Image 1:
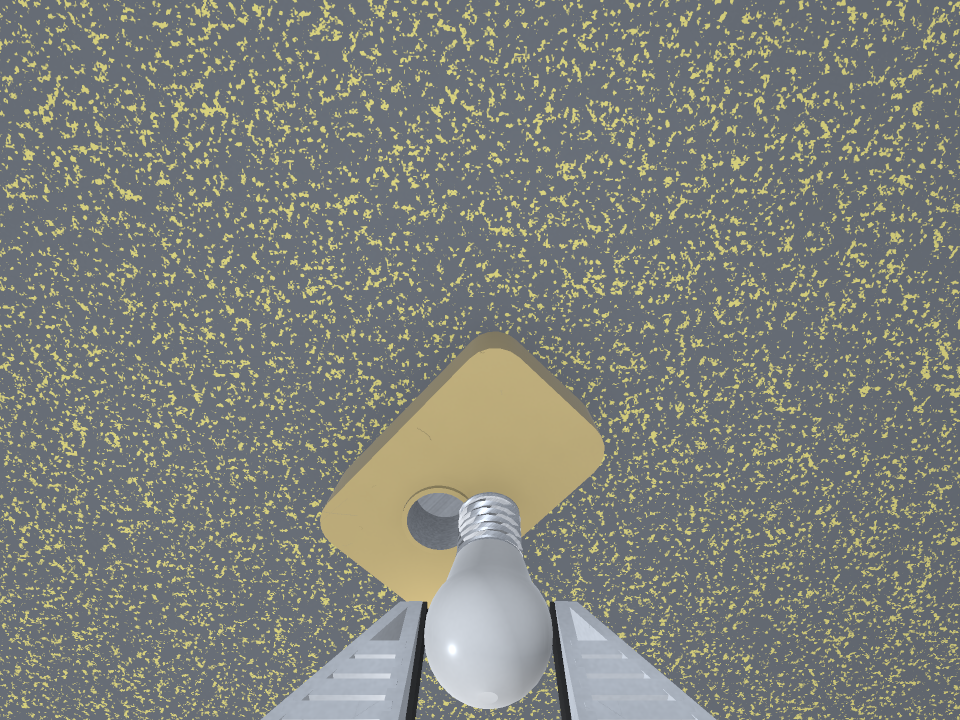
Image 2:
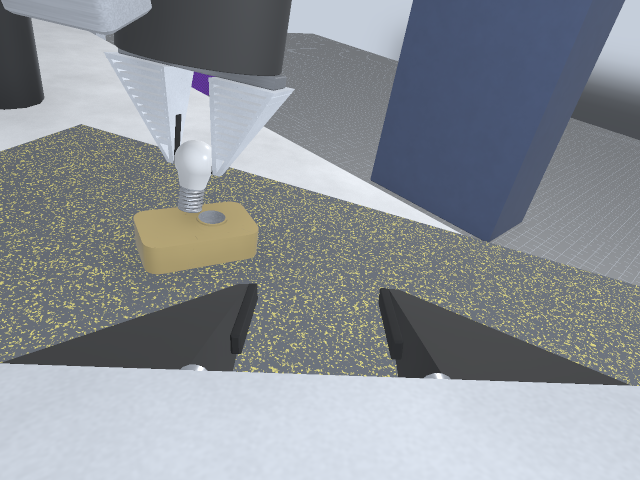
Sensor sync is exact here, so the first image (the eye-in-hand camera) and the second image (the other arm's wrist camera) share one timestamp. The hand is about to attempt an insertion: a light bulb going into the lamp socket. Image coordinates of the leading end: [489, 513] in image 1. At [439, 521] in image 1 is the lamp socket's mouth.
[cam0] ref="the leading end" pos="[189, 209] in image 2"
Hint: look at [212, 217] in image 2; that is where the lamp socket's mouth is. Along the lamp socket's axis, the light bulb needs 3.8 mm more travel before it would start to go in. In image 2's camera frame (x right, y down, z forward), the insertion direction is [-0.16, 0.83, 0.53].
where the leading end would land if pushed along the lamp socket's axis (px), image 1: [489, 504]
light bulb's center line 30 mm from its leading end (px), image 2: [196, 158]
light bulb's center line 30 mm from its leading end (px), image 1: [488, 638]
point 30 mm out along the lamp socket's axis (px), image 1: [423, 617]
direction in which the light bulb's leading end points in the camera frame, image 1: [0.01, -0.46, 0.89]
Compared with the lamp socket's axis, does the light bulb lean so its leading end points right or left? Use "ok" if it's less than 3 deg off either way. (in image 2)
left
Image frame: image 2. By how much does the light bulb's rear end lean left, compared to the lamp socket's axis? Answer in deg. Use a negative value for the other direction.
-6
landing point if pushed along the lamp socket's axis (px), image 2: [189, 214]
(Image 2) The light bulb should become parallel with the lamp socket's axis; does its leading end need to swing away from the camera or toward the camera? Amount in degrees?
away, 10 deg
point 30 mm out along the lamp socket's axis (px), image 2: [213, 170]
